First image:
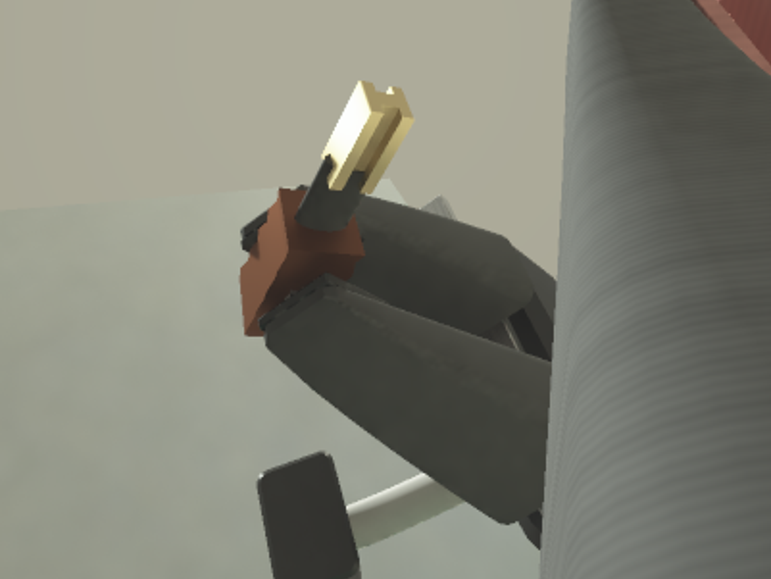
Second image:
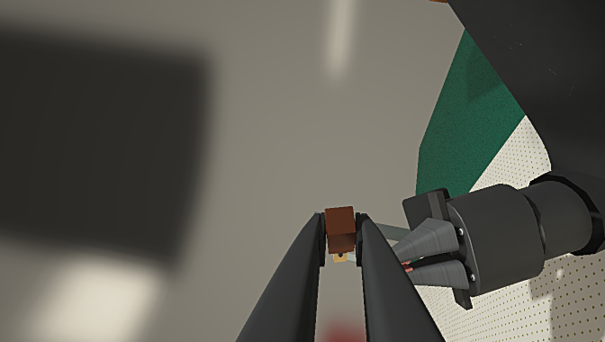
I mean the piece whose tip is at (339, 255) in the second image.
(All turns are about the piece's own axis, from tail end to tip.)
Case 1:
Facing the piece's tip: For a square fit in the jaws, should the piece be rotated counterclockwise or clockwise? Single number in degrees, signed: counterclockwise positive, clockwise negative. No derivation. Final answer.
6
